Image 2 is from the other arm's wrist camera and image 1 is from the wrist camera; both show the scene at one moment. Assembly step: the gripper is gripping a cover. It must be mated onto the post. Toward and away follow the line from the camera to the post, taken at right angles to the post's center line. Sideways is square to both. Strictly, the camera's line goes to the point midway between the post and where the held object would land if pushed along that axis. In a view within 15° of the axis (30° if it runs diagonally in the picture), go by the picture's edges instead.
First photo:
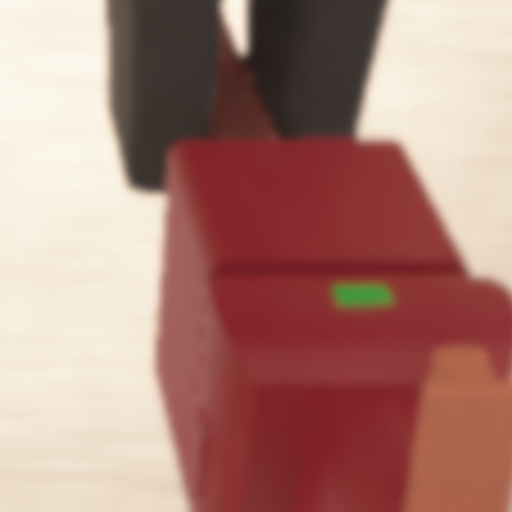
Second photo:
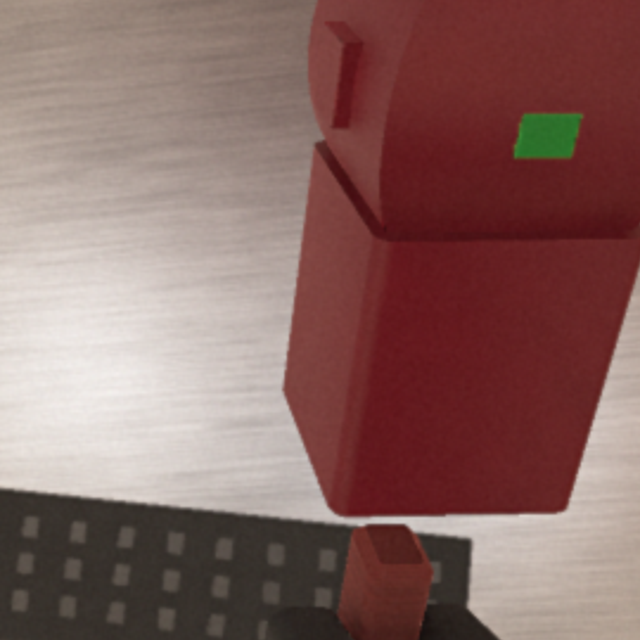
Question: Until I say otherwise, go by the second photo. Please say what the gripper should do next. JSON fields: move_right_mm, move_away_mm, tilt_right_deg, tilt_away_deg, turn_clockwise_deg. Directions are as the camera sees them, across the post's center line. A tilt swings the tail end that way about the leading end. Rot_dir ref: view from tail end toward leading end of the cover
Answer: {"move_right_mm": 0.0, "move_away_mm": 0.0, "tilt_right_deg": 0, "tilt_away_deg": 0, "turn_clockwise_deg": 0}
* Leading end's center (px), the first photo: (275, 261)
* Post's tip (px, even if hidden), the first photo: (256, 211)
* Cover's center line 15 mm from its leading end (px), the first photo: (315, 367)
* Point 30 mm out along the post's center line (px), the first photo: (336, 422)
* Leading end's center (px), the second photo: (413, 446)
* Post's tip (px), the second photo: (393, 543)
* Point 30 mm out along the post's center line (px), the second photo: (479, 125)
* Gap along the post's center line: 8 mm
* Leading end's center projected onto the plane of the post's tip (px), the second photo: (393, 543)
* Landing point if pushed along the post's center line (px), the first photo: (256, 211)
